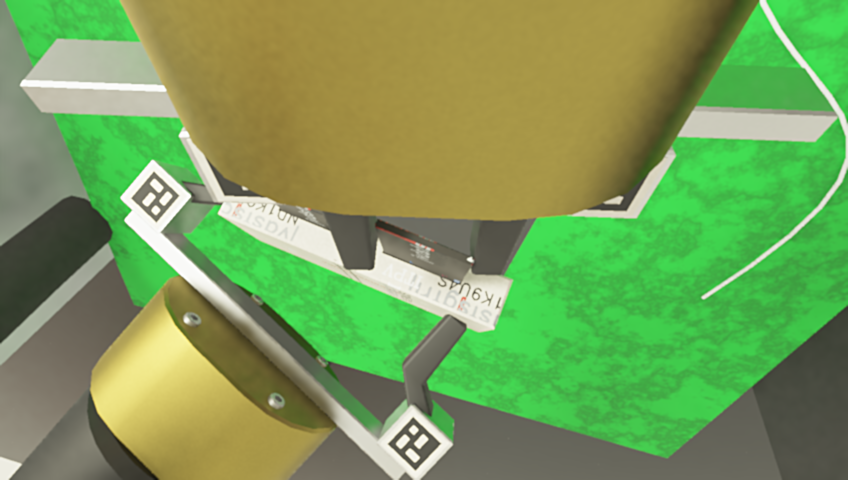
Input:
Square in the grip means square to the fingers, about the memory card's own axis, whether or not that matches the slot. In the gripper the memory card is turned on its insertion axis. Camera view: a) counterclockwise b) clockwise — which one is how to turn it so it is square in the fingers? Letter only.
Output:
a
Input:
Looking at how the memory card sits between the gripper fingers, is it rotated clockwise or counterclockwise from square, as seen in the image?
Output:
Clockwise
